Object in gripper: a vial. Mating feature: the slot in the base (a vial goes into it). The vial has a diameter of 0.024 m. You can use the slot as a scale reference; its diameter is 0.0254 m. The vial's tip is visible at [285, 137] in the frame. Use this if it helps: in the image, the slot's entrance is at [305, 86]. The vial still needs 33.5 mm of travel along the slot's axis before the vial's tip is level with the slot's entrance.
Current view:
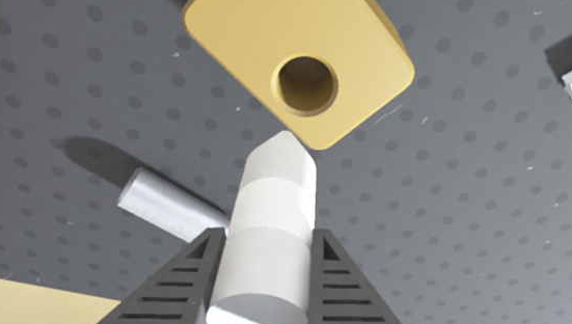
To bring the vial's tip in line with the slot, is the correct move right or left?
right
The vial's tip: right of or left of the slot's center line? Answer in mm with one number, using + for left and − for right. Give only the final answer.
6.1
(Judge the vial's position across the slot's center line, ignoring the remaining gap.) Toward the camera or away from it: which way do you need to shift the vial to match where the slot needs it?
Toward
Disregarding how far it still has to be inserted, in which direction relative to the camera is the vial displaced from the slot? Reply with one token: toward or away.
away
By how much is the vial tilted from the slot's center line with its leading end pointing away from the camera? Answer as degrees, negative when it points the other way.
-2.3
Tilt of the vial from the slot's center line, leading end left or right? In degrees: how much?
right, 1.2°
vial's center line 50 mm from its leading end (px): [272, 229]
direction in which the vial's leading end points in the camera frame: [0.01, -0.66, 0.75]
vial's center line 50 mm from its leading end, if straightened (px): [276, 224]
